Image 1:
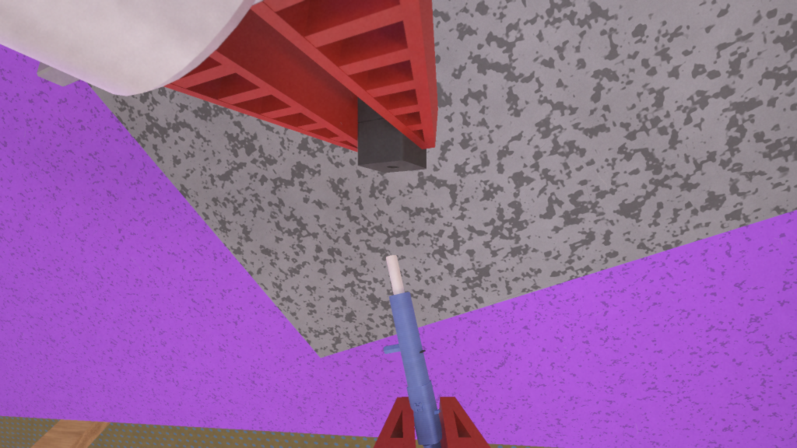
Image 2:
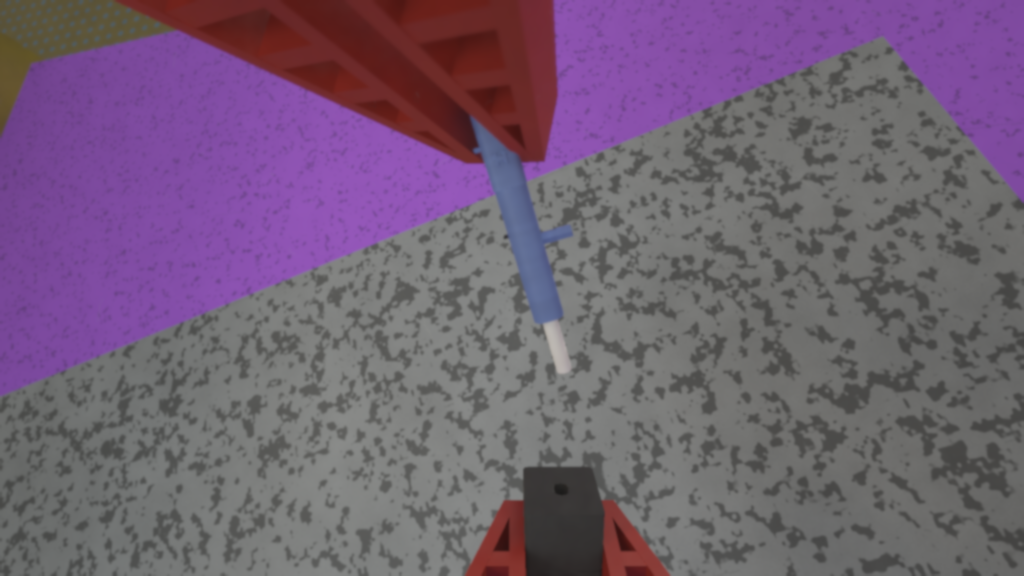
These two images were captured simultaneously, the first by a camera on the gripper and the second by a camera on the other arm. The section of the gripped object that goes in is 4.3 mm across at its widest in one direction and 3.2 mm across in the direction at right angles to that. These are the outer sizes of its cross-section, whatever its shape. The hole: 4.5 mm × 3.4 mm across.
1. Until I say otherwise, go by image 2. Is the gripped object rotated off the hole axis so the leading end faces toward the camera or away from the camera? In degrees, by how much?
Away, 7°
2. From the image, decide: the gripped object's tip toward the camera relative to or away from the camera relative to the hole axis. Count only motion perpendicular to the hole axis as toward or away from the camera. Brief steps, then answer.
Image 2: leading end at [564, 369], hole at [561, 488]
Image 1: leading end at [391, 256], hole at [393, 167]
Let g be the gap along the axis, d the offset away from image 2's camera, and s the offset to the right in image 2
s ≈ 0.1 mm
In image 2 it looks 24.1 mm out along the axis: 0.83 g + 0.56 d = 24.1
In image 1 it looks 29.4 mm out along the axis: 0.99 g + 0.16 d + 0.07 s = 29.4
Solving: g = 29.9 mm, d = -1.3 mm
Answer: Toward
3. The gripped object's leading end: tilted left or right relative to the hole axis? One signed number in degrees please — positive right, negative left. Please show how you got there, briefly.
Leading end at [564, 369]
30 mm back along its center line: [525, 238]
If it were straight, that would be at [567, 230]
The difference has a component of 40.9 px left
At about 4.92 px/mm, that's 40.9 / 4.92 = 8.3 mm
Its rear end leans asin(8.3 / 30) = 16° that way, so its leading end points right
Answer: 16
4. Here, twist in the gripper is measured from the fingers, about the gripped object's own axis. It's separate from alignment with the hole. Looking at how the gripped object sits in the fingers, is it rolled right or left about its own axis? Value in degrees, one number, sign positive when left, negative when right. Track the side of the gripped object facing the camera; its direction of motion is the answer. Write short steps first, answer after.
Across its leading end, its midline runs from [557, 370] to [571, 367]
Square in the fingers, that would run from [557, 369] to [570, 369]
So it's rolled about 28° right
Answer: -28
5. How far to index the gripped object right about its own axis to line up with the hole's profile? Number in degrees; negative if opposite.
4
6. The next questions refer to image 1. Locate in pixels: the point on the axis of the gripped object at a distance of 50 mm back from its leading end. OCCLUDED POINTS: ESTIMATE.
[425, 416]
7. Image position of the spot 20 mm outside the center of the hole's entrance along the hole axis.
[393, 226]
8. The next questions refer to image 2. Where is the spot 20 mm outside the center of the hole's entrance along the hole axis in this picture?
[562, 409]
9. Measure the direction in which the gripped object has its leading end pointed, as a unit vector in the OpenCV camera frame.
[0.29, 0.92, 0.26]
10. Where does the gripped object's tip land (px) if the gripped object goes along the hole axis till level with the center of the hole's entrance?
[561, 492]
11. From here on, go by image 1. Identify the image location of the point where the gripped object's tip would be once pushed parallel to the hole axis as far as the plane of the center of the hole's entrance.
[391, 166]
